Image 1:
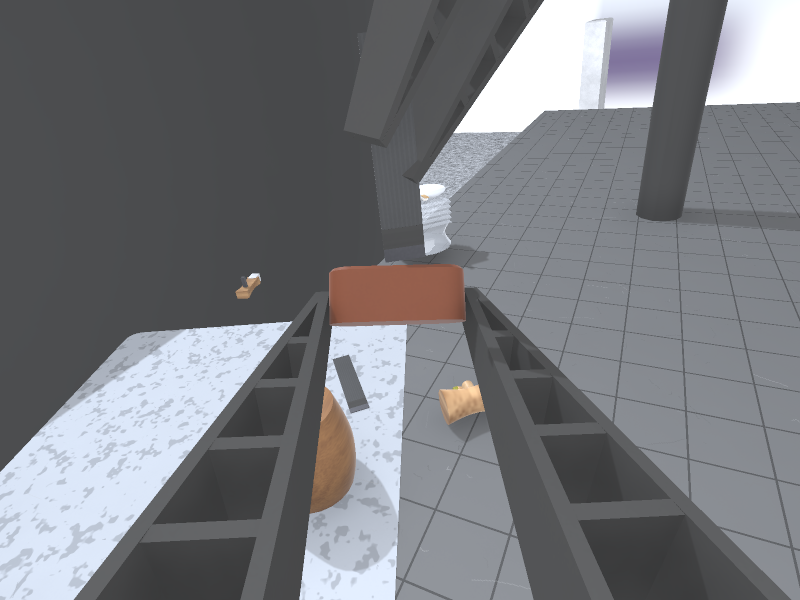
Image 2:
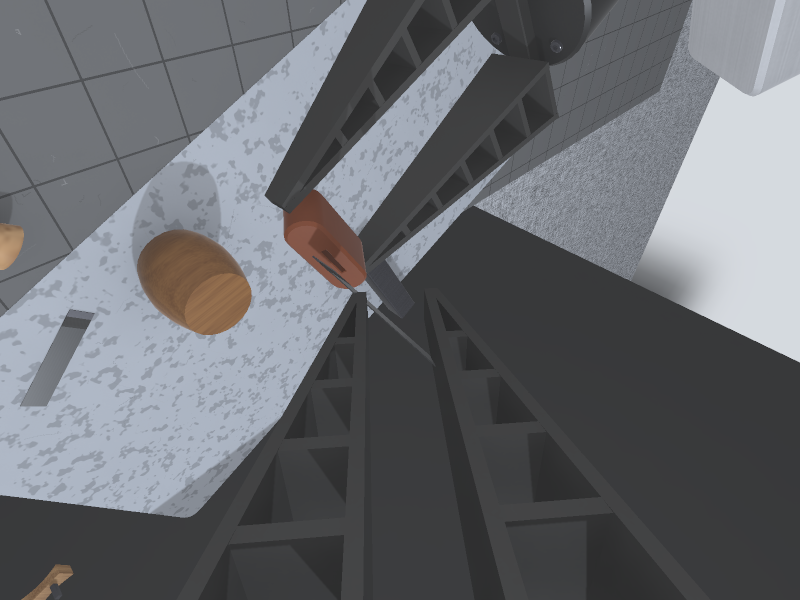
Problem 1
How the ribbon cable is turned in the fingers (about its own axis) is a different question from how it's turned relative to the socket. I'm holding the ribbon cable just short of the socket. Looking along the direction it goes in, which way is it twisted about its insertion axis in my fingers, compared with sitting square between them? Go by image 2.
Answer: Counterclockwise

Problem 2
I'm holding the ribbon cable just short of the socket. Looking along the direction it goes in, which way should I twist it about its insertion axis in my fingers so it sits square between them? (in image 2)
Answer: Clockwise

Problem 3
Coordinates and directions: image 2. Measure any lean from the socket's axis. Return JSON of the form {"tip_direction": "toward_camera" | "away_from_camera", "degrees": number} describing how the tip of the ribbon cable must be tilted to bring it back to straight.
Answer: {"tip_direction": "toward_camera", "degrees": 12}

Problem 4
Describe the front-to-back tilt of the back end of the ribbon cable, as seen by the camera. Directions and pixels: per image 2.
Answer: Leaning toward the camera

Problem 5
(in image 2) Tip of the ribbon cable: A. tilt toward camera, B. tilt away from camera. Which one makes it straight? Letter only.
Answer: A

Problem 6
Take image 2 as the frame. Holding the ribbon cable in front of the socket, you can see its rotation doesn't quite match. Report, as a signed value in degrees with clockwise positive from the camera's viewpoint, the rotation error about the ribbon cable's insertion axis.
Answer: -5 degrees

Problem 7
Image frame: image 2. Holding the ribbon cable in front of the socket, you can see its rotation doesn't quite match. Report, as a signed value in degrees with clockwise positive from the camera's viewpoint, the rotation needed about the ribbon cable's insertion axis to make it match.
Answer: +5 degrees

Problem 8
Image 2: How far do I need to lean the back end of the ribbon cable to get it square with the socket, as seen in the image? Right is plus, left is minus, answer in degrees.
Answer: -31°

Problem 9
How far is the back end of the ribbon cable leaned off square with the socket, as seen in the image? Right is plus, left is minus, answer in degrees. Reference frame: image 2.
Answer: 31°

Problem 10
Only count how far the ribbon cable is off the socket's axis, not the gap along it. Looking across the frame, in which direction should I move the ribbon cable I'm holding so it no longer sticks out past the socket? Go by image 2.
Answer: To the right.

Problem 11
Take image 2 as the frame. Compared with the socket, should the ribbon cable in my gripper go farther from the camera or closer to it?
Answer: It should go farther from the camera.

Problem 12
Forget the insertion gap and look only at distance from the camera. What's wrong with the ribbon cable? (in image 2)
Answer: Too close to the camera.

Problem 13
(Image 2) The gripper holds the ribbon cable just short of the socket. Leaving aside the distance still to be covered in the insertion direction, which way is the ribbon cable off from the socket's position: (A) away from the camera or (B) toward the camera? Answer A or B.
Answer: B
